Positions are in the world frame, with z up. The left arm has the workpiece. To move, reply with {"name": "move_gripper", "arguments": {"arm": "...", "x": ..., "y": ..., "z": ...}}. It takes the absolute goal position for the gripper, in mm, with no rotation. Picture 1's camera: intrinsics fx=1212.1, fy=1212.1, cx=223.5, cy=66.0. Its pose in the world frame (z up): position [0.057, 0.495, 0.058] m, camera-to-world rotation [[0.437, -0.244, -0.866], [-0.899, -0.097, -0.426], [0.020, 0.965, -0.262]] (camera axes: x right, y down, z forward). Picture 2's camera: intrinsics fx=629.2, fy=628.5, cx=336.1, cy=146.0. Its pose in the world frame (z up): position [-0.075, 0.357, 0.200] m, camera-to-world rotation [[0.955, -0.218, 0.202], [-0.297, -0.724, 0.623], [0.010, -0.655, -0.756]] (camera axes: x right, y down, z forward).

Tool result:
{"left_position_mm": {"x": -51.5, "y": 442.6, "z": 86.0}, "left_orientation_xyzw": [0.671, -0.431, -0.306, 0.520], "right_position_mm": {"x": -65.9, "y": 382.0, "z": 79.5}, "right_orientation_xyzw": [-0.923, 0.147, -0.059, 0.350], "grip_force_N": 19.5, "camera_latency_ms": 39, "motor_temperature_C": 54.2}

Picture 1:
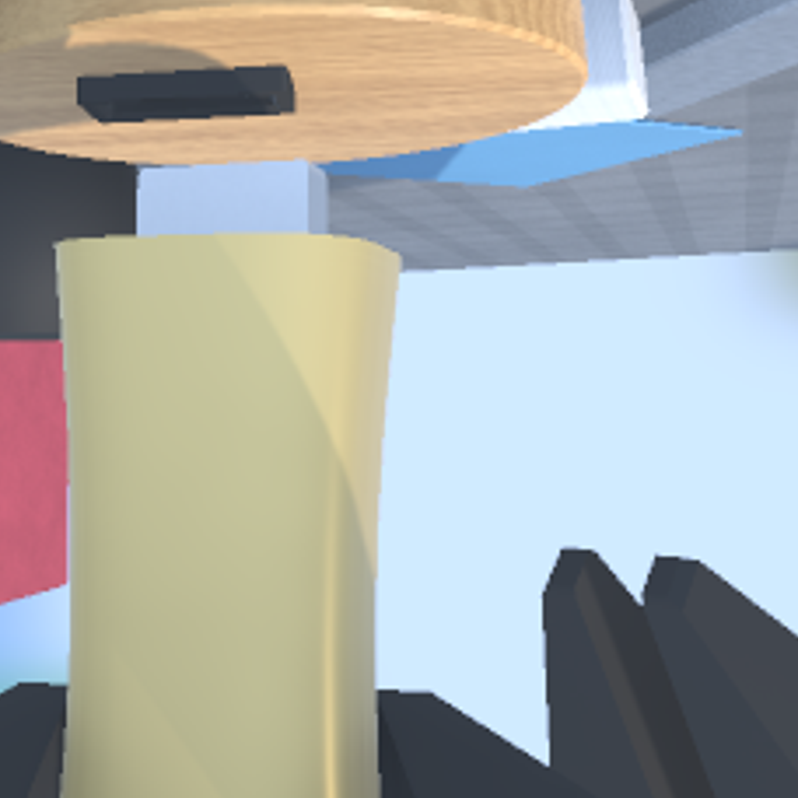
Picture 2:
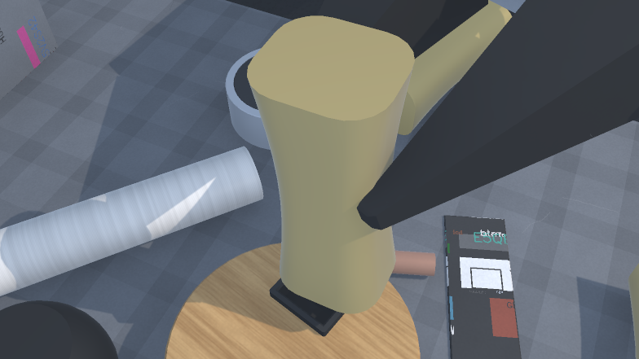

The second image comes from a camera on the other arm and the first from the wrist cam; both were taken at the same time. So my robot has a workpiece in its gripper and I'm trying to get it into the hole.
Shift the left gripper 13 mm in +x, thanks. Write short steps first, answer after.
Now at {"x": -51.5, "y": 442.6, "z": 86.0}
Move by {"x": 13.0, "y": 0.0, "z": 0.0}
x: -51.5 + 13.0 = -38.5
y: 442.6 + 0.0 = 442.6
z: 86.0 + 0.0 = 86.0
So: {"name": "move_gripper", "arguments": {"arm": "left", "x": -38.5, "y": 442.6, "z": 86.0}}
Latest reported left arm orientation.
[0.671, -0.431, -0.306, 0.520]
